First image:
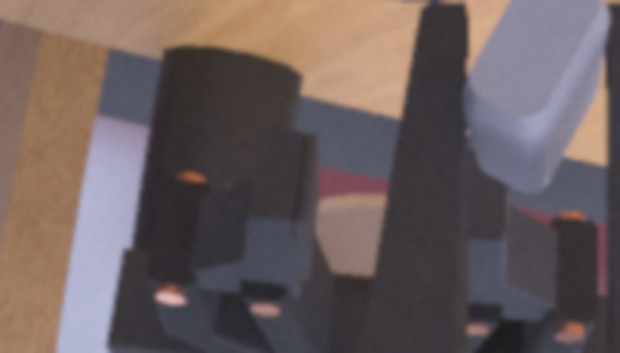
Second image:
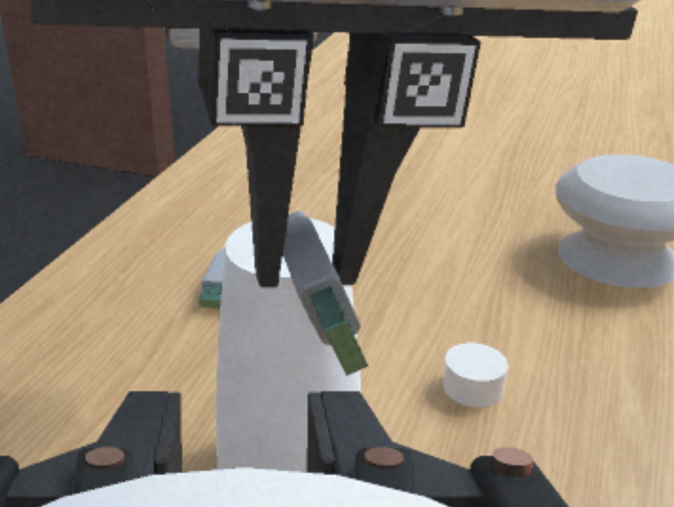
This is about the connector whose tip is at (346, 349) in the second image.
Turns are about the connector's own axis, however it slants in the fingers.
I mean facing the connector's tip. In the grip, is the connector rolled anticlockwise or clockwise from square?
Anticlockwise
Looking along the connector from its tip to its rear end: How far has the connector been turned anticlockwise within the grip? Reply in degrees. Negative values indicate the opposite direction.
+28
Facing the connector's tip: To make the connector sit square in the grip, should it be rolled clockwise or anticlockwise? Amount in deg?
Clockwise, 28 degrees
